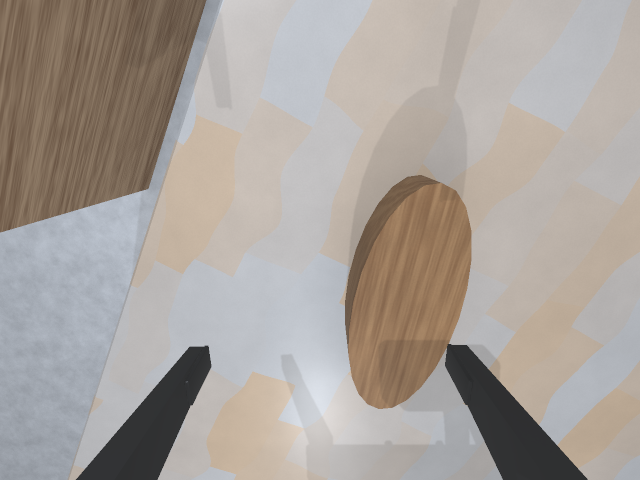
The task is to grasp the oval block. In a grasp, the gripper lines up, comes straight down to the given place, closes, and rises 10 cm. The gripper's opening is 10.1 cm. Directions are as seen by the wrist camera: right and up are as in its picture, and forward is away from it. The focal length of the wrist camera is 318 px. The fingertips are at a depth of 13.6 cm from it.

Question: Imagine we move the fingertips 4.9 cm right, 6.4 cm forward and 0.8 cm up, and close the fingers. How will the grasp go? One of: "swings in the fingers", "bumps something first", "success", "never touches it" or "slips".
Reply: success

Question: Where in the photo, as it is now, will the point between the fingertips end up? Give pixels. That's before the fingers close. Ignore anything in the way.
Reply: (403, 304)

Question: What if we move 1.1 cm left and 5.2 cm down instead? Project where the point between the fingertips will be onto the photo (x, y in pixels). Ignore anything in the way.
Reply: (302, 476)
